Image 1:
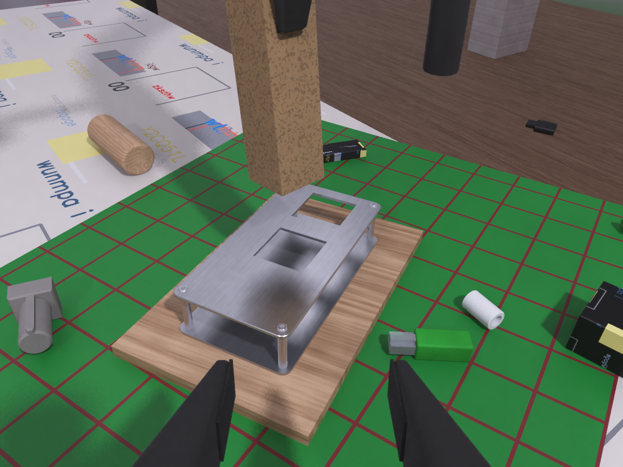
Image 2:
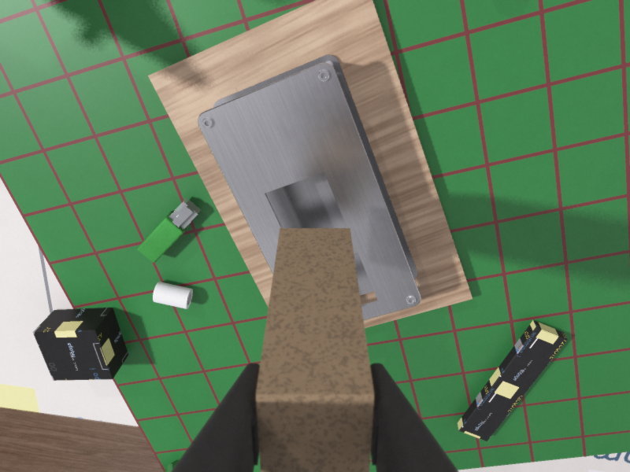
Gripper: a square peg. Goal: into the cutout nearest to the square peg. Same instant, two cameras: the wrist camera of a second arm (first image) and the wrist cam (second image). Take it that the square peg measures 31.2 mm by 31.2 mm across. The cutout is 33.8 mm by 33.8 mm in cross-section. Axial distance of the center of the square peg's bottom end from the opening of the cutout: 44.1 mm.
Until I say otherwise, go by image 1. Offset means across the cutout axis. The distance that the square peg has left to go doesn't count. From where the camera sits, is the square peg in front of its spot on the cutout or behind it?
behind

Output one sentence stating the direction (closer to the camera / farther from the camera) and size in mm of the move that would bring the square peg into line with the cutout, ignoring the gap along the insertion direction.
Move it 10.0 mm closer to the camera.

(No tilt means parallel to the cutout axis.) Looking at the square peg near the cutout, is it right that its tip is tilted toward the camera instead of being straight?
Yes

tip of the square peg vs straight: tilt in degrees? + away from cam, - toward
-4°

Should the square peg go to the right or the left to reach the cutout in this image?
The right

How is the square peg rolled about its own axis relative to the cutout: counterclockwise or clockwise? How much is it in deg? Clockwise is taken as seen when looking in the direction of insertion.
clockwise, 22°

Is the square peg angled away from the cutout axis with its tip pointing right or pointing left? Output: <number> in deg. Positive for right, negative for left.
4

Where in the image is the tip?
[286, 178]

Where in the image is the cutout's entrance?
[290, 248]

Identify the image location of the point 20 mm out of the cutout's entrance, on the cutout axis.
[290, 222]

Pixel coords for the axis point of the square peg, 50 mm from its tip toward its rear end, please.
[278, 94]

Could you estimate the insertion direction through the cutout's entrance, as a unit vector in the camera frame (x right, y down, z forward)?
[-0.02, 0.81, 0.59]

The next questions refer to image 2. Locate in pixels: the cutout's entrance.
[306, 211]

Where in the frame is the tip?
[315, 259]

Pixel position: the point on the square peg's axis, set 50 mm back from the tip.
[315, 321]

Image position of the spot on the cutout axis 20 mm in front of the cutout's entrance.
[301, 227]

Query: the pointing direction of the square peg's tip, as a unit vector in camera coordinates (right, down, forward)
[0.00, -0.43, 0.90]

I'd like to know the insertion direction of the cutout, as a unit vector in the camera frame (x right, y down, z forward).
[0.10, -0.44, 0.89]

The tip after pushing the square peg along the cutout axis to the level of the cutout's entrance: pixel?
[323, 219]

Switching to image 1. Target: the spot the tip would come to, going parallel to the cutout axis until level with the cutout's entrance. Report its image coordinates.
[287, 239]
